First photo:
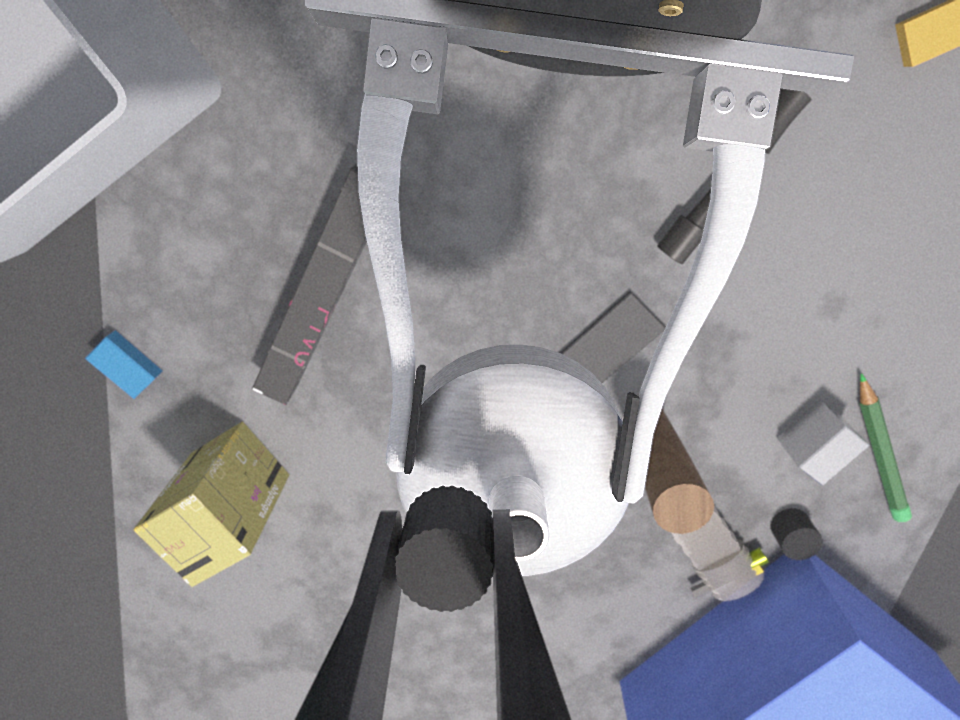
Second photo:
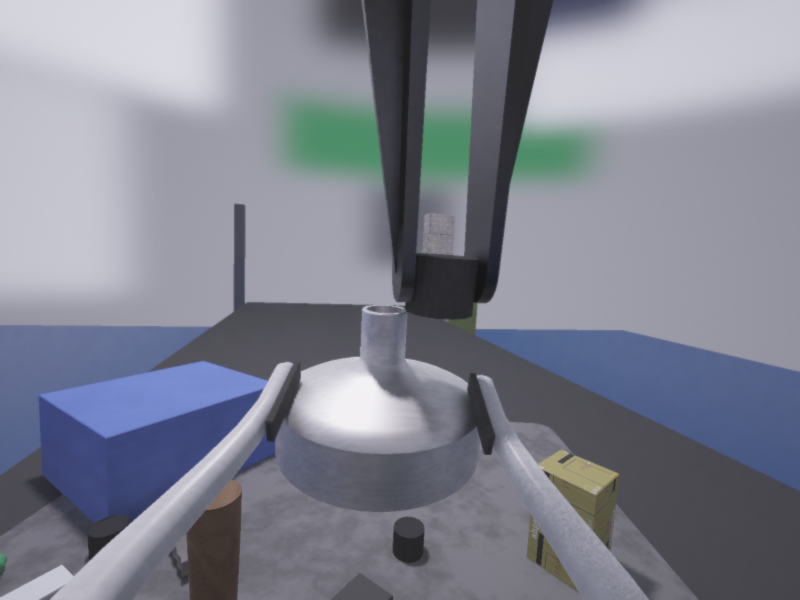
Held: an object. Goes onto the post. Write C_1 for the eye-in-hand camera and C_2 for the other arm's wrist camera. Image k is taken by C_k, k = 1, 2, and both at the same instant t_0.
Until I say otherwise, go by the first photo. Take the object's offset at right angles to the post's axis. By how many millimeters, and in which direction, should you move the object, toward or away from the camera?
2.9 mm away from the camera
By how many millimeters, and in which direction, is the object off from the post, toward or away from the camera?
2.9 mm toward the camera
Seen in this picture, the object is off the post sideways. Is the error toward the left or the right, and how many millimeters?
Toward the left, 15.6 mm
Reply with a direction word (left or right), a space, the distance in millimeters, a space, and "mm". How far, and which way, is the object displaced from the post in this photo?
left 15.6 mm
